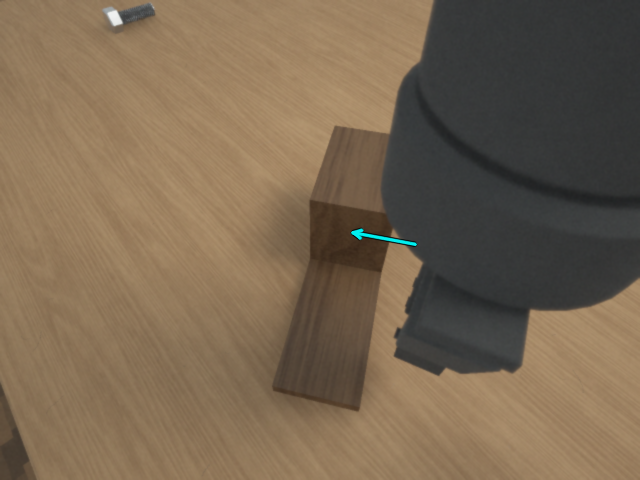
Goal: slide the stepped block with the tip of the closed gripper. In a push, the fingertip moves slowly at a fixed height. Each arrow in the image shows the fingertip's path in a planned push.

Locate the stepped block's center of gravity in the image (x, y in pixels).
[354, 219]
